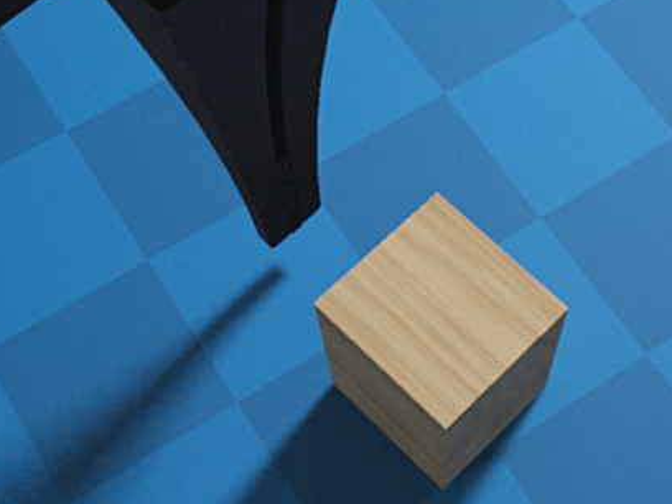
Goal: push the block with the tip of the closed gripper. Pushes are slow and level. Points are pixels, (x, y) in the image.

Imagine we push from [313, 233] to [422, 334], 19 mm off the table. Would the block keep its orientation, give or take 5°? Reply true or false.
true
